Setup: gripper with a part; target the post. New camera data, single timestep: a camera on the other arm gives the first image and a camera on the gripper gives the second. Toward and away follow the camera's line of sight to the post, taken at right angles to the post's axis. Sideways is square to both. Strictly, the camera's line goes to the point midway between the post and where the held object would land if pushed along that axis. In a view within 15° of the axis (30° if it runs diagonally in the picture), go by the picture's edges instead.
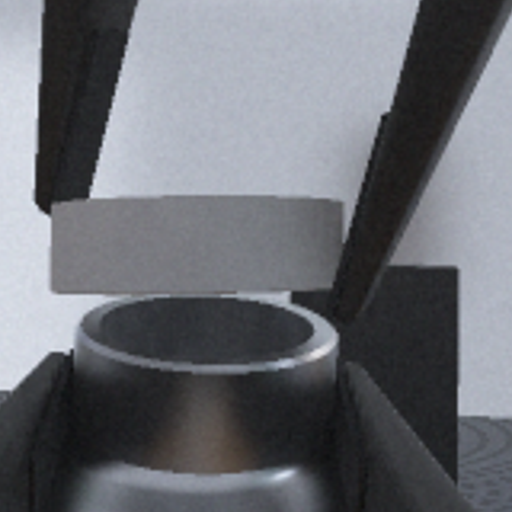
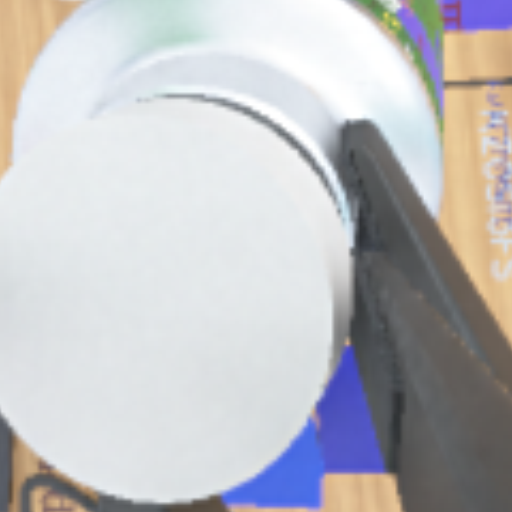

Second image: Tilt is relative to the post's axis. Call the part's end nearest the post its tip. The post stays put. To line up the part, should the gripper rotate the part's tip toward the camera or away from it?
Rotate the tip 7.0° toward the camera.
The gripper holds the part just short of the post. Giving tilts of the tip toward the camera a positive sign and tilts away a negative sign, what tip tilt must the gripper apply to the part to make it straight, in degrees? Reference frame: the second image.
+7.0°
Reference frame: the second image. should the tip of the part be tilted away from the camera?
no
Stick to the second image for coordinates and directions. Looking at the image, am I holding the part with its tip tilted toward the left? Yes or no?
No
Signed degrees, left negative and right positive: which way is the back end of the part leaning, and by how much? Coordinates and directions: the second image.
-10.7°
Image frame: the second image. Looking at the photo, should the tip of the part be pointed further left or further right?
It should be pointed further left.
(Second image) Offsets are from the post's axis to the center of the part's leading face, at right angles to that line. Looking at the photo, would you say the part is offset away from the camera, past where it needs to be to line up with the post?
Yes
